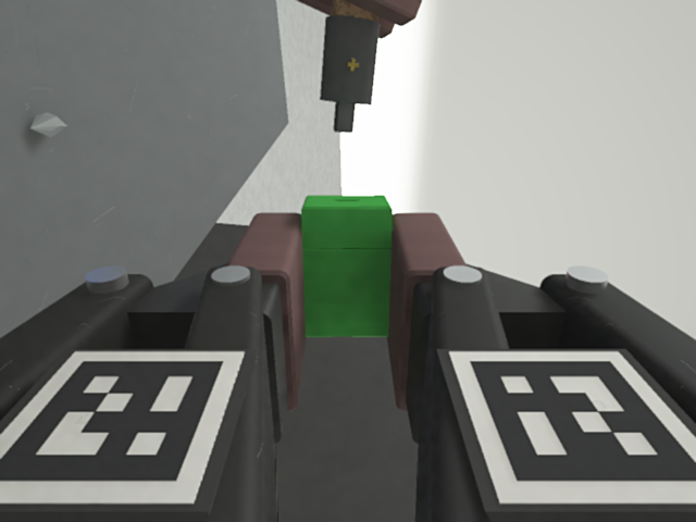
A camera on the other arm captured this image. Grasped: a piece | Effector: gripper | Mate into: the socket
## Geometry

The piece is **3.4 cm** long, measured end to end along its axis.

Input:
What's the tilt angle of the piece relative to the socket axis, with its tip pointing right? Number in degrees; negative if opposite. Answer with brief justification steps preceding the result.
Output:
Tip at (343,132)
20 mm back along its center line: (352,29)
If it were straight, that would be at (342,27)
The difference has a component of 9.3 px right
At about 5.01 px/mm, that's 9.3 / 5.01 = 1.9 mm
Its back end leans asin(1.9 / 20) = 5° that way, so its tip points left
=> -5
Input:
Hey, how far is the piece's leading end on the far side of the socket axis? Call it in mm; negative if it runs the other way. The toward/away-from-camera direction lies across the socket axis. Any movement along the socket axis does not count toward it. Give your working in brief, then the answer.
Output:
Tip at (343,132), socket at (346,200)
Gap along the axis ≈ 10.4 mm
Pushed straight in, it lands at (343,181)
Its miss has a component of 18.2 px to the far side
Scale that way ≈ 0.85 px/mm
Offset = 18.2 / 0.85 = 21.4 mm
=> 21.4
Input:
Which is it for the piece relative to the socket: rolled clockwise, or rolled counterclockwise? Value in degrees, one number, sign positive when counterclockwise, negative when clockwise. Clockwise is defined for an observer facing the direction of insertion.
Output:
8
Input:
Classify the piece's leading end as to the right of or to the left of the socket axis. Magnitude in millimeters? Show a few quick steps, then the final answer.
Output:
Tip at (343,132), socket at (346,200)
Gap along the axis ≈ 10.4 mm
Pushed straight in, it lands at (343,181)
Its miss has a component of 2.9 px left
Scale that way ≈ 5.03 px/mm
Offset = 2.9 / 5.03 = 0.6 mm
=> 0.6 mm left
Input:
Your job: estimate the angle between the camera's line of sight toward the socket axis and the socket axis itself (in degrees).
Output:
79
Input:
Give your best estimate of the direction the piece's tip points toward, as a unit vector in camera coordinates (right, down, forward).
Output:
[-0.09, 0.95, 0.29]
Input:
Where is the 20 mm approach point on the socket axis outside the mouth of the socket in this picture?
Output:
(346,77)
